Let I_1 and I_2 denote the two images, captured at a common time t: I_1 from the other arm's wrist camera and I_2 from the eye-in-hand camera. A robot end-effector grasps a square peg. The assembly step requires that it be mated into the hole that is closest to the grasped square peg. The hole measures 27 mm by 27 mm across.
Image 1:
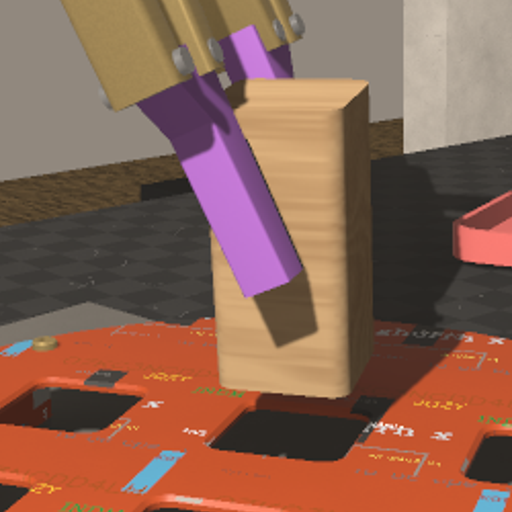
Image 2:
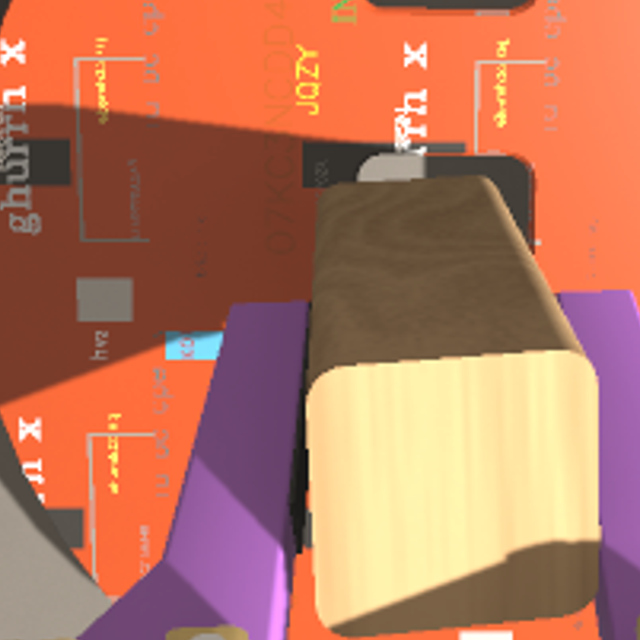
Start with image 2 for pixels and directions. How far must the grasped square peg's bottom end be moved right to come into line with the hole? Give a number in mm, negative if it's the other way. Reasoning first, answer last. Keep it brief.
Tip at (411,267), hole at (443,239)
Gap along the axis ≈ 11.5 mm
Pushed straight in, it lands at (411,239)
Its miss has a component of 31.8 px left
Scale that way ≈ 6.35 px/mm
Offset = 31.8 / 6.35 = 5.0 mm
So: 5.0
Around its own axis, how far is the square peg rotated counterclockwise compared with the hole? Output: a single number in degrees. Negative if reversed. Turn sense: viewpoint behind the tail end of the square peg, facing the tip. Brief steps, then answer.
Across its tip, its midline runs from (319,273) to (500,261)
Matched to the hole, that would run from (319,269) to (500,264)
So it's rolled about 2° counterclockwise
So: 2
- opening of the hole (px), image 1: (290,428)
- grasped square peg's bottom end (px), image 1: (298,365)
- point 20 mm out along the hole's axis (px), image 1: (289,332)
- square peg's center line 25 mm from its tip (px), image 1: (293,247)
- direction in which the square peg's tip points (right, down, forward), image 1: [0.05, 0.94, 0.33]
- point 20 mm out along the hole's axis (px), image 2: (446,291)
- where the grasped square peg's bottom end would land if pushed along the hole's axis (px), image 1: (299,419)
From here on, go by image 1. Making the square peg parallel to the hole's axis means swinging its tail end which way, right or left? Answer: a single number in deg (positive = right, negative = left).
1
